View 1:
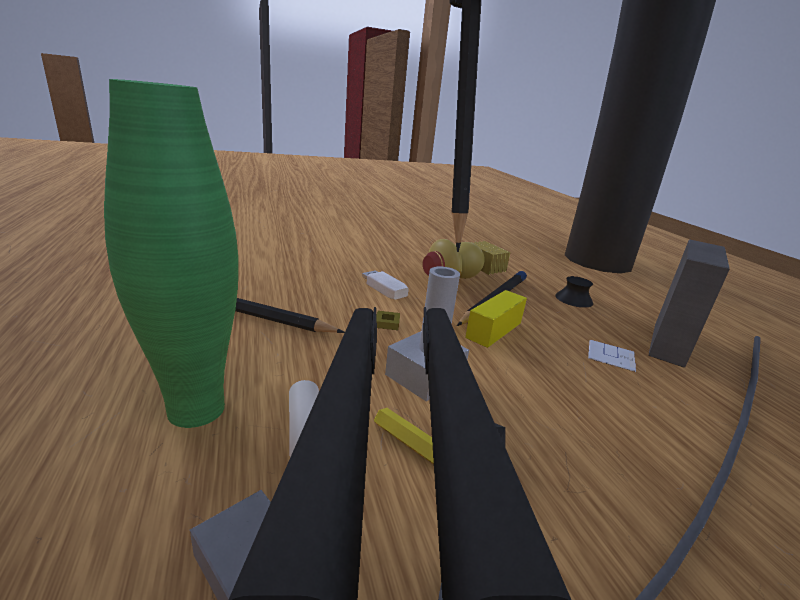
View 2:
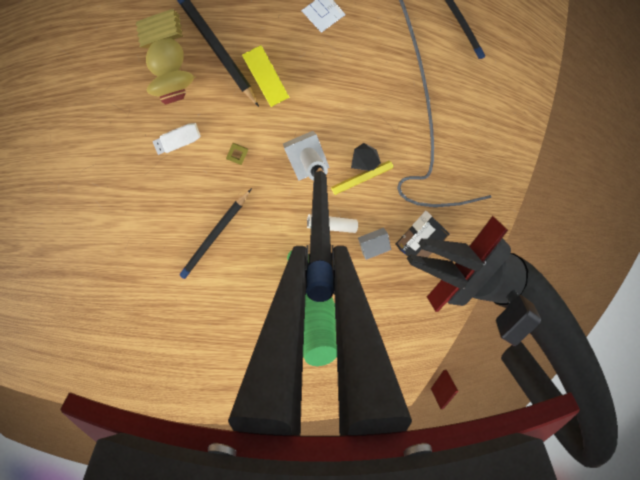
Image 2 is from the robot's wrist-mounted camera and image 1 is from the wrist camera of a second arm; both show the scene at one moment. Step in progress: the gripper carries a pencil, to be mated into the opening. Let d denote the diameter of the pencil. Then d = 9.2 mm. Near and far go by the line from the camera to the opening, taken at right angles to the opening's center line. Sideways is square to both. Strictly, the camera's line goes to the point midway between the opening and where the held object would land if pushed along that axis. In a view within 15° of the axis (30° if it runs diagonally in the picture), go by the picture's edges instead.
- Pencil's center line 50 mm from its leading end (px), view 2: (320, 194)
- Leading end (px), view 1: (457, 252)
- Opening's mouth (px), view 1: (444, 272)
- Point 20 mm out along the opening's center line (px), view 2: (322, 180)
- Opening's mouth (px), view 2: (317, 171)
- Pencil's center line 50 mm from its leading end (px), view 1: (463, 147)
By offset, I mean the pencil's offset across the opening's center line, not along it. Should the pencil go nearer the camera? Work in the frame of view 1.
Yes
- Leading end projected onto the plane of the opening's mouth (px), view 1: (454, 271)
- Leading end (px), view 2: (320, 167)
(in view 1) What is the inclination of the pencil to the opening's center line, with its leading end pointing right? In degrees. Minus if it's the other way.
6
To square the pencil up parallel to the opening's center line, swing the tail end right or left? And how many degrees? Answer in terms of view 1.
Right, 6°
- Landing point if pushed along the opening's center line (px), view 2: (317, 163)
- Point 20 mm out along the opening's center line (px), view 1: (450, 234)
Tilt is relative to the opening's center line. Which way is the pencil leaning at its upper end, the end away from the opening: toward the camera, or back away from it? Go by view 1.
Back away from it
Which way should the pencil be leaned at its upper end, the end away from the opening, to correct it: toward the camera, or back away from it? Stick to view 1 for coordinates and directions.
Toward the camera
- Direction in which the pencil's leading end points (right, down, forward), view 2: [0.00, -0.52, 0.86]
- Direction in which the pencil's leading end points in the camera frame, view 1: [-0.02, 0.96, 0.27]
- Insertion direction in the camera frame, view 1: [-0.10, 0.90, 0.42]
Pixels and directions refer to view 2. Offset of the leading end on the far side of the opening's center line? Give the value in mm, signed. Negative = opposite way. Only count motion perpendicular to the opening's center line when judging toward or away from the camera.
-5.3
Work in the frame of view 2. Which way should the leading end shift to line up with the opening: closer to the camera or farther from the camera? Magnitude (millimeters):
Farther, 5.3 mm
